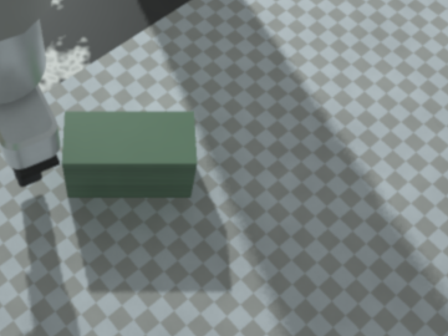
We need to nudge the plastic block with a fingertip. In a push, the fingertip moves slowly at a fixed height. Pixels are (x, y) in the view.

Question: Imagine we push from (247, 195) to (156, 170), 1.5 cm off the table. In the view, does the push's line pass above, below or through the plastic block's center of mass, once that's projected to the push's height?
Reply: Through it

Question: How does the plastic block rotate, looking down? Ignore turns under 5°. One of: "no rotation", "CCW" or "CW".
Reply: no rotation
